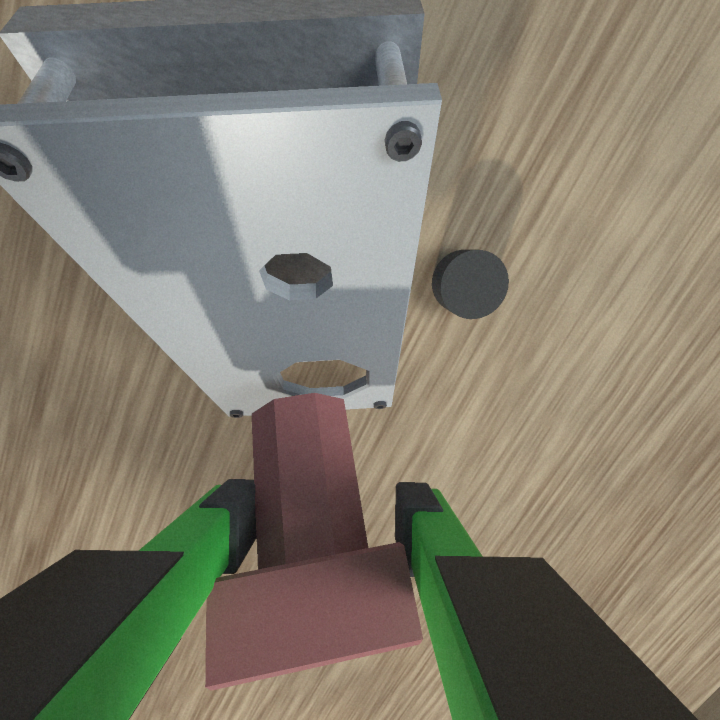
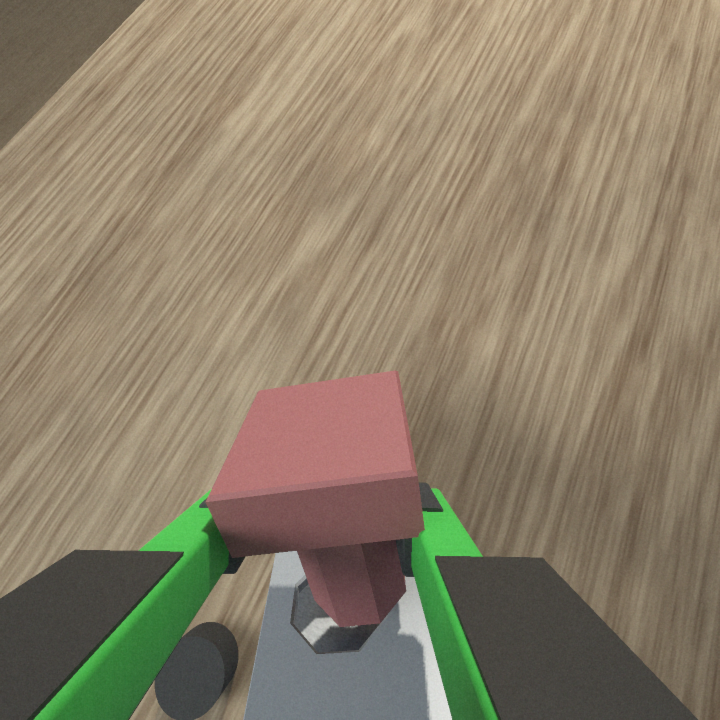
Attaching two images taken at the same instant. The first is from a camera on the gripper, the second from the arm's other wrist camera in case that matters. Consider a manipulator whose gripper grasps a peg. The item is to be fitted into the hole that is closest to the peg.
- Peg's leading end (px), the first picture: (300, 412)
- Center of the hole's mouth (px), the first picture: (323, 382)
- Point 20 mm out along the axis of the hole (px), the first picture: (324, 433)
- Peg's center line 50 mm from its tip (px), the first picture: (316, 566)
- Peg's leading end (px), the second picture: (360, 577)
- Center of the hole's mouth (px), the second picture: (339, 599)
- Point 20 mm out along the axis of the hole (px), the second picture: (334, 565)
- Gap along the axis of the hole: 11.5 mm
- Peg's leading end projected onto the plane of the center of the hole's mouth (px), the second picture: (361, 596)
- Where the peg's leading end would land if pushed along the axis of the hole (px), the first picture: (301, 384)
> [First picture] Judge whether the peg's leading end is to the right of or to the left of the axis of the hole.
Left
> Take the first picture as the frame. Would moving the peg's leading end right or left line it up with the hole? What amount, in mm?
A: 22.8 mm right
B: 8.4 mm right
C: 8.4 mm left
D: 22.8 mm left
B
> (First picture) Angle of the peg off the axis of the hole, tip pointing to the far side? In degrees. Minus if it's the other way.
1
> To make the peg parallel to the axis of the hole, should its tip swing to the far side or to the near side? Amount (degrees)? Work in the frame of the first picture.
Near side, 1°
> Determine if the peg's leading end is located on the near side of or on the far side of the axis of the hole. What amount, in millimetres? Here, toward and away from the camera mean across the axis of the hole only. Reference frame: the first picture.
Far side, 1.7 mm
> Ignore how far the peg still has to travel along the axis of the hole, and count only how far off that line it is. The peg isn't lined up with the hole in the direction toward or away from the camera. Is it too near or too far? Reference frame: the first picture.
Too far
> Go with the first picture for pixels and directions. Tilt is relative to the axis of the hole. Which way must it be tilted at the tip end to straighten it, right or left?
right
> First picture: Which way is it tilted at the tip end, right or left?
left
